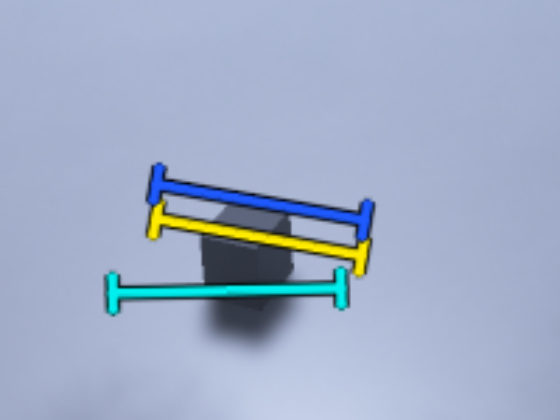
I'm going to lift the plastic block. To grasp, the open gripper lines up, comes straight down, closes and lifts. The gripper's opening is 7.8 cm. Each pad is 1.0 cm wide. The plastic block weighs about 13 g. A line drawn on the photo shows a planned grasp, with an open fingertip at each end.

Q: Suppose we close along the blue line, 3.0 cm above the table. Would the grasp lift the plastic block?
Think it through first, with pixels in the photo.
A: Open fingertips: (156, 184) and (364, 220)
Way in: clear.
Between the pads: nothing. They close 0.4 cm short of it.
Answer: No
